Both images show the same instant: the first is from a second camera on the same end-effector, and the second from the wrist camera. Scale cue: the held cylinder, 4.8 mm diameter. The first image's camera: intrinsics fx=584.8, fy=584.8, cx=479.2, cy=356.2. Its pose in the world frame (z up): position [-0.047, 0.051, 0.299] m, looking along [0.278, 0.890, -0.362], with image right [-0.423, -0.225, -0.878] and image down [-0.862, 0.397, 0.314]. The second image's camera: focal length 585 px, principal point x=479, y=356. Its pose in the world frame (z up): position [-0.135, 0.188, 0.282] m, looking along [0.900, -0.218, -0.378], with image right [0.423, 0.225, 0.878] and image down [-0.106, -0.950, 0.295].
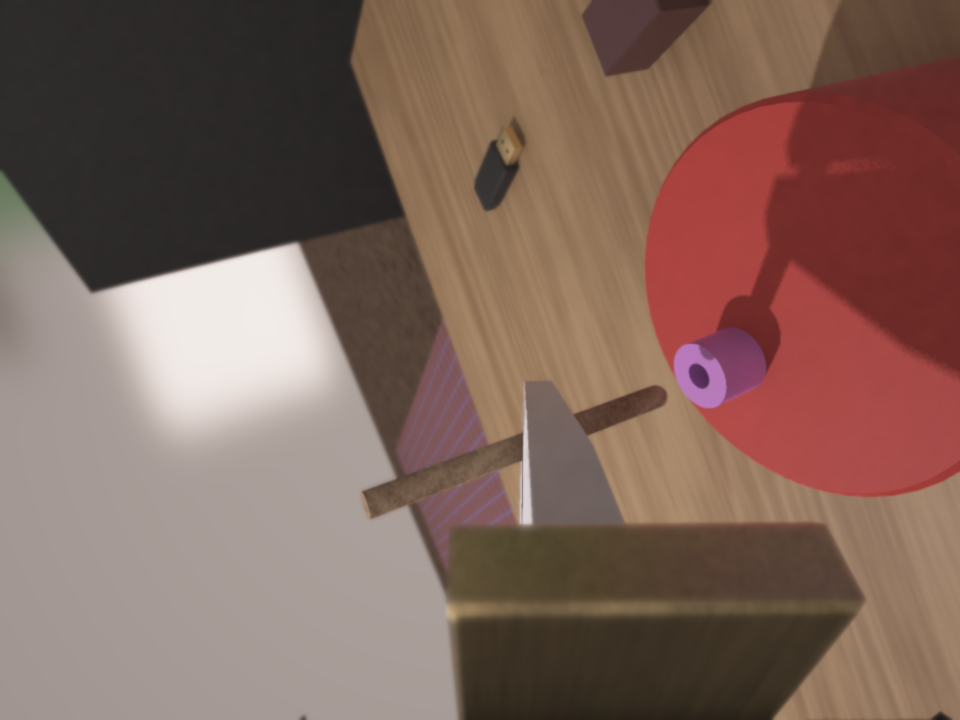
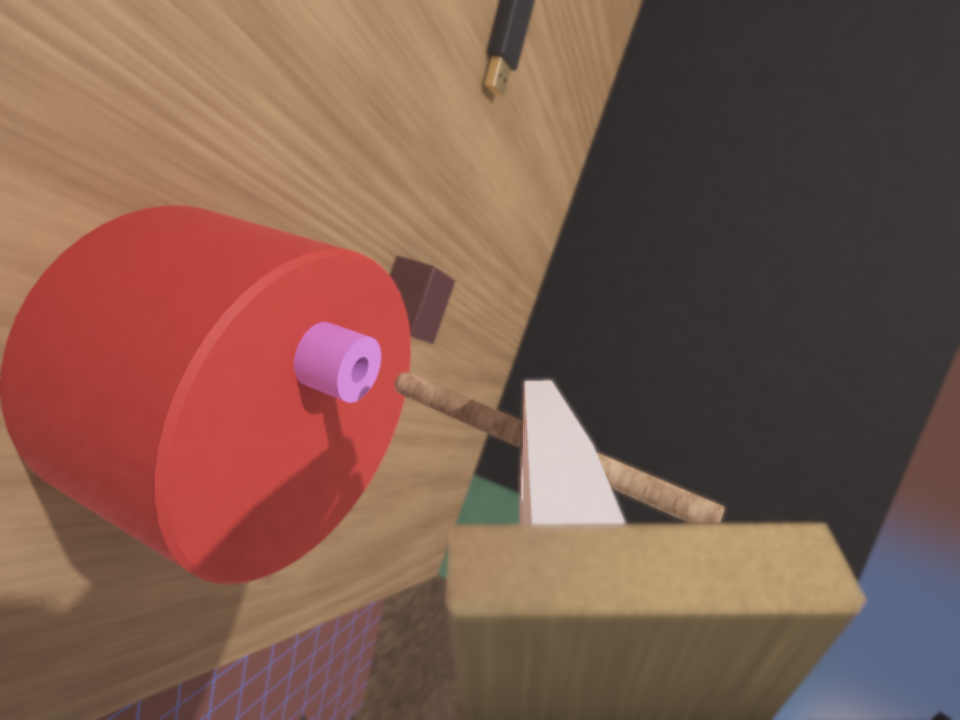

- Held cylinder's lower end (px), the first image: x=664, y=393
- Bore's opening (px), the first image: x=698, y=376
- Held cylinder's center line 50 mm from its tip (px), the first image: x=447, y=475
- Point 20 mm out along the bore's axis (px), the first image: x=624, y=408
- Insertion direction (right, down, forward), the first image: [0.88, -0.31, 0.36]
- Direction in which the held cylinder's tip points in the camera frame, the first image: [0.88, -0.26, 0.41]
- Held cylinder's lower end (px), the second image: x=396, y=380
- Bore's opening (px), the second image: x=360, y=369
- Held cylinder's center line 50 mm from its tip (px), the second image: x=633, y=483
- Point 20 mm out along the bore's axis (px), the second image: x=441, y=400
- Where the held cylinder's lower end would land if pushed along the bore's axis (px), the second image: x=360, y=366
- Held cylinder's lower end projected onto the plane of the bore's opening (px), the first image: x=697, y=378

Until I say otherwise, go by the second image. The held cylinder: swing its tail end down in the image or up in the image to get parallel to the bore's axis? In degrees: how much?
Up, 3°

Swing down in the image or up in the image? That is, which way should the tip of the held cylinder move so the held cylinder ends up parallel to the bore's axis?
Down

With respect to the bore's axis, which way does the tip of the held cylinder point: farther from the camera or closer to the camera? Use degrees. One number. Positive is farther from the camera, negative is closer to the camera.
-3

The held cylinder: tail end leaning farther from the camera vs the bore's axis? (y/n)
Yes

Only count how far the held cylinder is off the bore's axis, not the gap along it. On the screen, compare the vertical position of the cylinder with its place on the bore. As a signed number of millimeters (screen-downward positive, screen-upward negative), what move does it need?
+0.7 mm

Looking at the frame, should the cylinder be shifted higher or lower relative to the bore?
Lower

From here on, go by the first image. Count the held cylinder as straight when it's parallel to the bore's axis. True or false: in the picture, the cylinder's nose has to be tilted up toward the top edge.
True

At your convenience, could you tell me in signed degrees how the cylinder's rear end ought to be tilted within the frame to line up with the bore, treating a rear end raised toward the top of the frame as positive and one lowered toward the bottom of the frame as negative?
-3°

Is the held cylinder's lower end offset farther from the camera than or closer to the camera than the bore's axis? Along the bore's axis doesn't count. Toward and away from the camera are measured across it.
Farther

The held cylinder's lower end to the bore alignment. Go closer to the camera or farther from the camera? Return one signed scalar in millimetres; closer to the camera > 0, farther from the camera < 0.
0.8
